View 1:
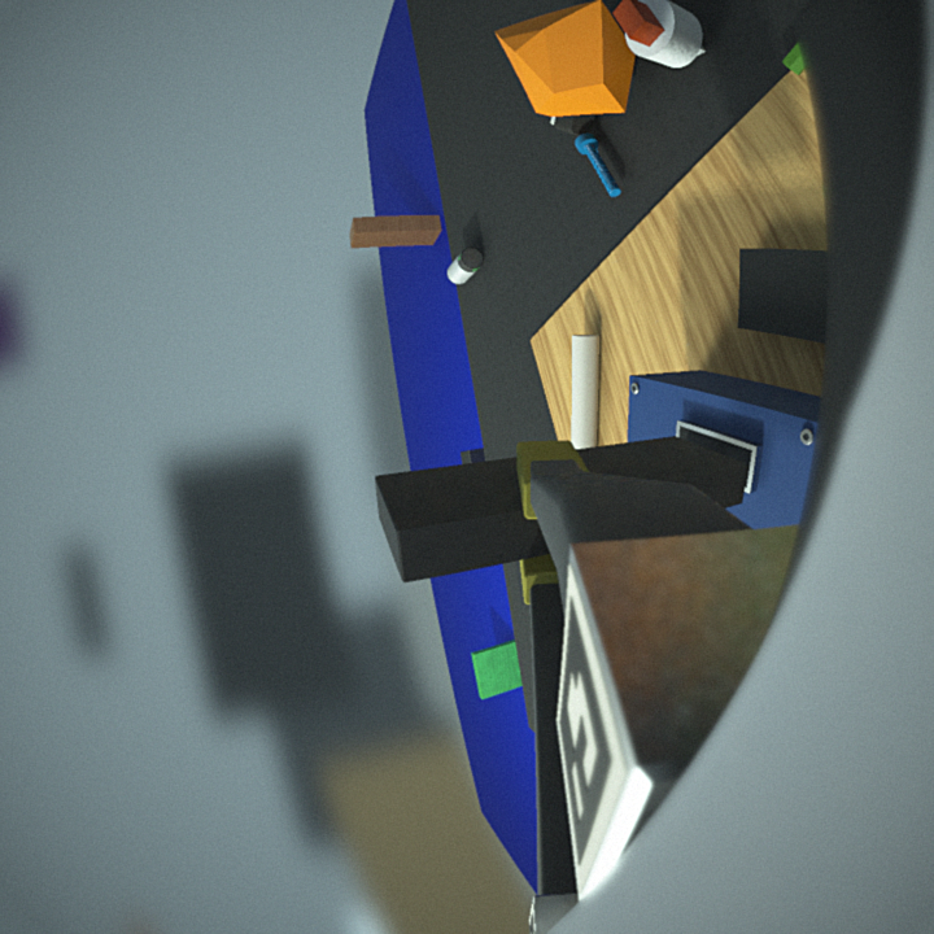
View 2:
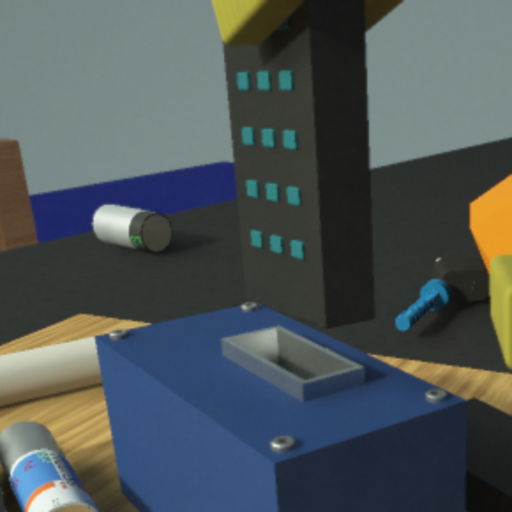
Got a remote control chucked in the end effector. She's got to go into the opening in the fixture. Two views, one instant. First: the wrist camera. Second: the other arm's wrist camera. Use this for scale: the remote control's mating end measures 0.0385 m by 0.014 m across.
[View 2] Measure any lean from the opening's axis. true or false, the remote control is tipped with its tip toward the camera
true
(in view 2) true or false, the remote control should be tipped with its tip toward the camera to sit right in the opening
false
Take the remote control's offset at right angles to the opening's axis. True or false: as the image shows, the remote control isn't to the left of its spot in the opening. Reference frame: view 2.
True
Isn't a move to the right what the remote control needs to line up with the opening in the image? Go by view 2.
No
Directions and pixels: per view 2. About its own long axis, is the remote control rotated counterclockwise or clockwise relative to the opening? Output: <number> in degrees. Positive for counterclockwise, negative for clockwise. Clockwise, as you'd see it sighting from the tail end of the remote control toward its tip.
0
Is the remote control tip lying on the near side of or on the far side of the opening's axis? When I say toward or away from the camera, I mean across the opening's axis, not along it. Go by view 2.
near side
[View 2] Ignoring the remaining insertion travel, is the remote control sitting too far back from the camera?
No.
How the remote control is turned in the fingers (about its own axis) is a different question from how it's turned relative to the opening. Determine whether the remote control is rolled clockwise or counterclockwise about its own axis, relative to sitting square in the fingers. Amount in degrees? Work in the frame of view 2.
0°
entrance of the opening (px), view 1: (711,454)
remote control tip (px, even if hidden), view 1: (708,467)
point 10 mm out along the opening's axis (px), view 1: (695,458)
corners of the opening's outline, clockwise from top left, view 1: (679,425), (752,450), (746,487), (676,458)
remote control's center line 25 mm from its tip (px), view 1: (658,477)
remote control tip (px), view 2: (307,309)
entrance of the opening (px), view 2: (289,352)
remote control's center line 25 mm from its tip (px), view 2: (301,207)
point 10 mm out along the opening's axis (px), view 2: (286,316)
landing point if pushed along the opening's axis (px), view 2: (311,362)
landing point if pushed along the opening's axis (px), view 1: (731,460)
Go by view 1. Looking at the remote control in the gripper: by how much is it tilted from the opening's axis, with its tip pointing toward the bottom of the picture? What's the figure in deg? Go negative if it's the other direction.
+3
